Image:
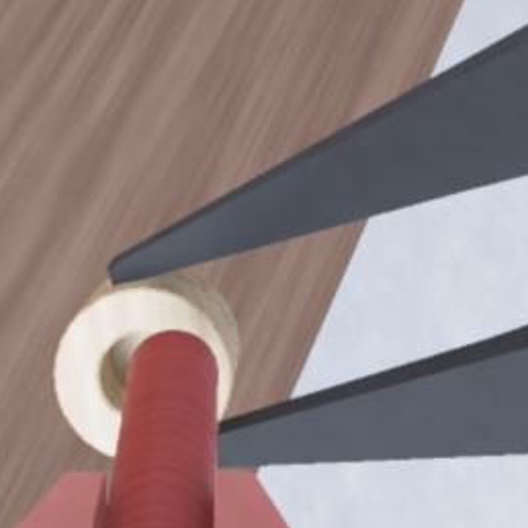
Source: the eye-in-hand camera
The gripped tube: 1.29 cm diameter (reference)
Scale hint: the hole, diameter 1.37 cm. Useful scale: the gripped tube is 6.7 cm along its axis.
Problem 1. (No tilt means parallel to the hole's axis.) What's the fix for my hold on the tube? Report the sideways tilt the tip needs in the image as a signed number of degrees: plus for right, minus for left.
3°
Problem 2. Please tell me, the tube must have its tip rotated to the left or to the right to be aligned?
To the right.
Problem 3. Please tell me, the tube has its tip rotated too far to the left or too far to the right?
Too far to the left.
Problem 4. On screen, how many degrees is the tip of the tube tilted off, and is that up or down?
9°, up
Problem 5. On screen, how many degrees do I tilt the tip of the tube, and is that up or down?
9°, down
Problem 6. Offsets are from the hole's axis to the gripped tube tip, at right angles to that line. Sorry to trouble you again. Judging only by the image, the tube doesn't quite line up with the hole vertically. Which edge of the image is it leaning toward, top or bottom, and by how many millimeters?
Top, 5 mm
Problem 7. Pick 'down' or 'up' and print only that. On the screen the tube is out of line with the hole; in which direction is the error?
up
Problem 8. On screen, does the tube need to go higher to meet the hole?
No
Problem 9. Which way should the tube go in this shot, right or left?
It should go left.
